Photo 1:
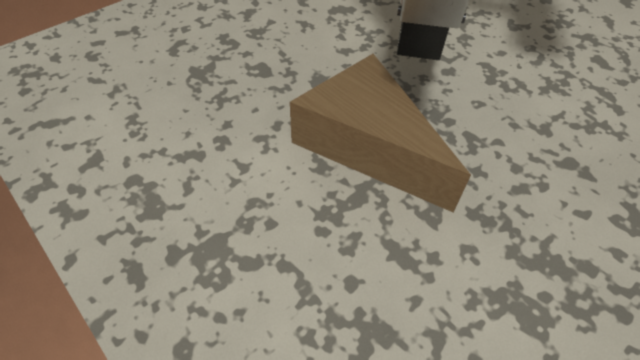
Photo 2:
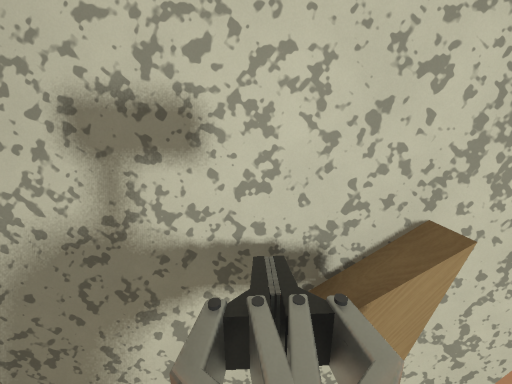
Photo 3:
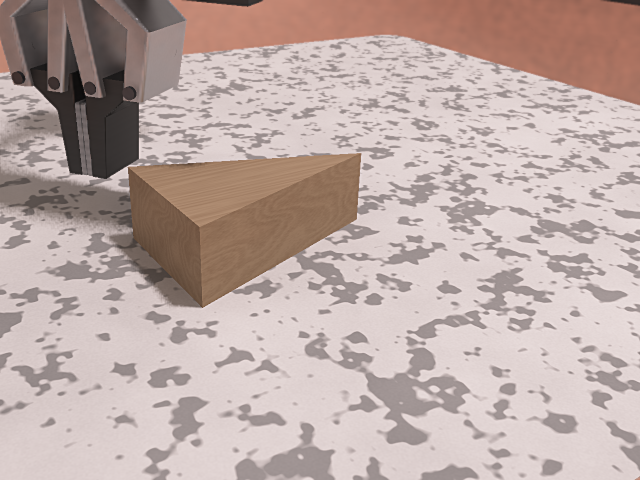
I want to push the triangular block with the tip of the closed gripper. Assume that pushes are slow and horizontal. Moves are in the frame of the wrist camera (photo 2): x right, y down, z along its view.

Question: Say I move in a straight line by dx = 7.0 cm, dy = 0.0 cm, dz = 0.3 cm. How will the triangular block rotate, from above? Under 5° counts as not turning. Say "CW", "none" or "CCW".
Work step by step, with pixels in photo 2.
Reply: The push goes from (268, 276) to (398, 274).
In photo 2, it goes mostly right.
The center of mass is at (379, 300).
The push's line passes above the center of mass.
Pushing right, above the center of mass, turns it clockwise.
Answer: CW

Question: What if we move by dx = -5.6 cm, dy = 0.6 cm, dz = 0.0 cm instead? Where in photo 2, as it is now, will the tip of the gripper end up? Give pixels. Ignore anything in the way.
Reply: (160, 287)

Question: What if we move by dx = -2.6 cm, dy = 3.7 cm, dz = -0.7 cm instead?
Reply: (215, 356)
